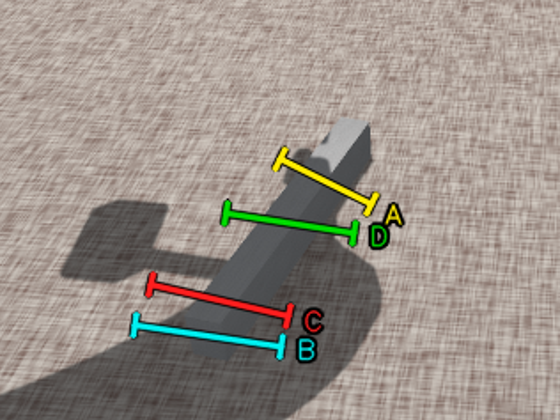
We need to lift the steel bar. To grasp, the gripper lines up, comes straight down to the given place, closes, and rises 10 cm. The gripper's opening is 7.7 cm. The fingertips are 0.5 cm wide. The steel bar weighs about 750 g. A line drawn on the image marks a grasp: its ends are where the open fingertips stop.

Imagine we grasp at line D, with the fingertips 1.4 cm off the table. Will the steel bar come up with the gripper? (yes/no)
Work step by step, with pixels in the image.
Open fingertips: [226, 213] and [353, 233]
Way in: clear.
The fingers overlap it by 1.1 cm from their tips.
Width at the pads: 1.9 cm
Once gripped, the pads press on it head-on.
Weight: about 750 g
Center of mass: [291, 224], 0.1 cm horizontally from the middle of where it's gripped
The pads can hold that.
Answer: yes
